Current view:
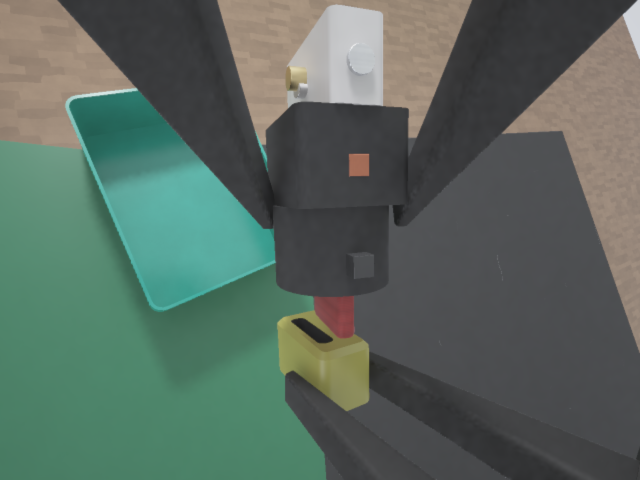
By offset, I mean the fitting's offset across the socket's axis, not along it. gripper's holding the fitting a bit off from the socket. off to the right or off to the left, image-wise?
to the right
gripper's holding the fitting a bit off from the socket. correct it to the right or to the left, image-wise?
to the left
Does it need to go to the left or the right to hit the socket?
left
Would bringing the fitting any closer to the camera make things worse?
Yes
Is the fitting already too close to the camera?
Yes
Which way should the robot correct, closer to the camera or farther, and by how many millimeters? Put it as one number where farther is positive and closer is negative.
+16.1 mm
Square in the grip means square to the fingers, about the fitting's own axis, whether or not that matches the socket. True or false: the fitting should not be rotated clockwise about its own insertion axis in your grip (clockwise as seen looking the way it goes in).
False
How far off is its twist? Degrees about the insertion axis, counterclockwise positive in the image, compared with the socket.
-9.7
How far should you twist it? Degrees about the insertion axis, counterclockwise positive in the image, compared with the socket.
+9.7
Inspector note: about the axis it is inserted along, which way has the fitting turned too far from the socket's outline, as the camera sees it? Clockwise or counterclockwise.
clockwise
